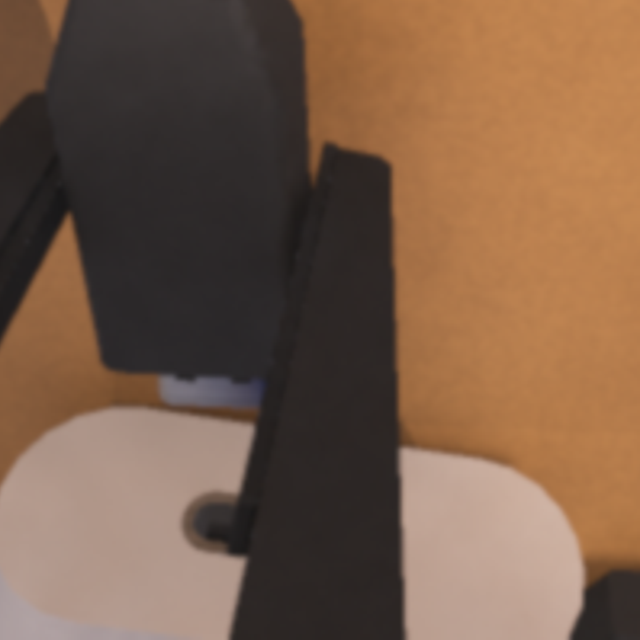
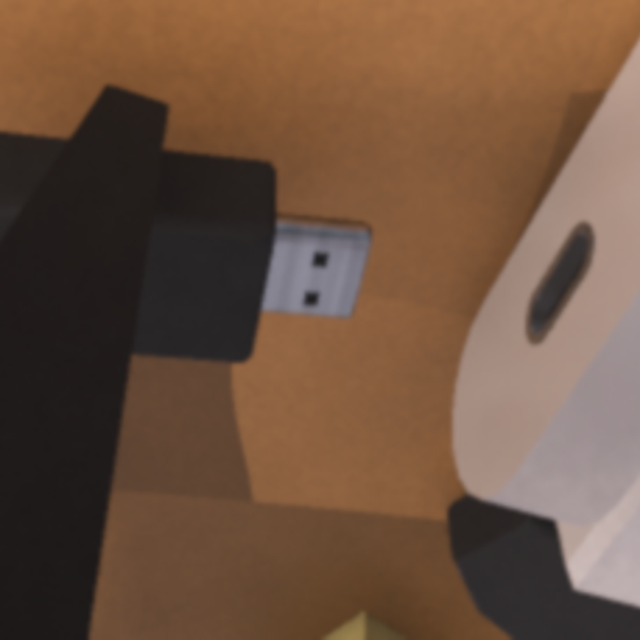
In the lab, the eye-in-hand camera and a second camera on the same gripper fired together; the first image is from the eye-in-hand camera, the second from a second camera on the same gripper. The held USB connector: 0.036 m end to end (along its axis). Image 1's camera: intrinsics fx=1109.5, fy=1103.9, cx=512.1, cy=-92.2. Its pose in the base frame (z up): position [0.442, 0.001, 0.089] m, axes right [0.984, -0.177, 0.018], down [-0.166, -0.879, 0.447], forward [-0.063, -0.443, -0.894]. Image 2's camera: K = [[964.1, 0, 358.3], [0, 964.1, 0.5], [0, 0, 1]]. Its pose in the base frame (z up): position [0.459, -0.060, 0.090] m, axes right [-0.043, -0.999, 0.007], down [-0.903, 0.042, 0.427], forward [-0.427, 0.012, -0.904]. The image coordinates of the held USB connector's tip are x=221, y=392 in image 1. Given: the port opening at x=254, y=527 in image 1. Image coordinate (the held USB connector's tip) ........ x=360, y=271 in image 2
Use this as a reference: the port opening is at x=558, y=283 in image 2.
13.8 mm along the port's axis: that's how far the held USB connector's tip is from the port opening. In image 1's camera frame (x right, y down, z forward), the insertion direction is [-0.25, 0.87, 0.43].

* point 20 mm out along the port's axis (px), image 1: x=297, y=339
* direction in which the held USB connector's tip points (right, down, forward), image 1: [-0.06, 0.86, 0.51]
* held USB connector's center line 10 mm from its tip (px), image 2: x=221, y=258
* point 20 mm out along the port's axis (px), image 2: x=300, y=200
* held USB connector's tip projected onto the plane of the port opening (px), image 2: x=532, y=324
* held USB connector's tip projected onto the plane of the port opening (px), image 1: x=196, y=518

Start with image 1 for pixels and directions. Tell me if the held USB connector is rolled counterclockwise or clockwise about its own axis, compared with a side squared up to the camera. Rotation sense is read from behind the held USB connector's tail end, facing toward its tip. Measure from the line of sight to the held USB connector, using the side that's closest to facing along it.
clockwise

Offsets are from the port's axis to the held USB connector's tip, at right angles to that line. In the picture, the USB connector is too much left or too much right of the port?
Too much left

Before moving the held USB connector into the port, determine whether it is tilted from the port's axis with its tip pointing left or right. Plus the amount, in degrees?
right, 11°

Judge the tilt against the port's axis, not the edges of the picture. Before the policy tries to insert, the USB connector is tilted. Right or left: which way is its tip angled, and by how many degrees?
Right, 11 degrees

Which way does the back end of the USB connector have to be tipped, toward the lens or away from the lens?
Away from the lens

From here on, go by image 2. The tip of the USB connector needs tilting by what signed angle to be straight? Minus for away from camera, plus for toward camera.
-3°

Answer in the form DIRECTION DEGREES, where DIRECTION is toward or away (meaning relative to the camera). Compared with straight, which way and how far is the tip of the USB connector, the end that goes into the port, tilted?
toward 3

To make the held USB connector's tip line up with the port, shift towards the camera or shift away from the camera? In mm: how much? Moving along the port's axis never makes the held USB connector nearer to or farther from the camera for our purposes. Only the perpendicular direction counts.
towards, 2.6 mm

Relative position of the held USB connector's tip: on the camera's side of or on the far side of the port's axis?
far side
